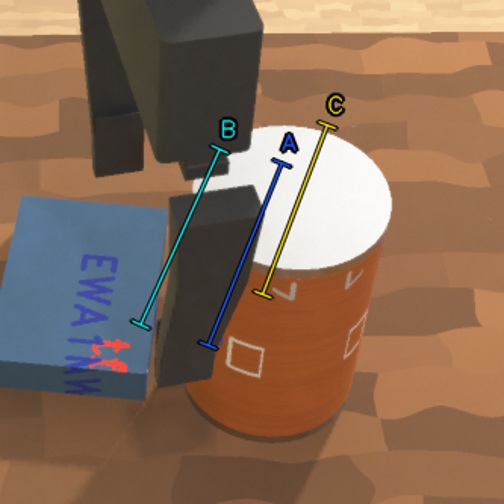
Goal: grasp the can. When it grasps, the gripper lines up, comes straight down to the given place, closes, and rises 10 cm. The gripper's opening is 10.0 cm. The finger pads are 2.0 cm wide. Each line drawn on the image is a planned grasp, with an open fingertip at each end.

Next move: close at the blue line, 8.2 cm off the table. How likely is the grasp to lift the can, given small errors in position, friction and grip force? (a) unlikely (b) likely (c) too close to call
b
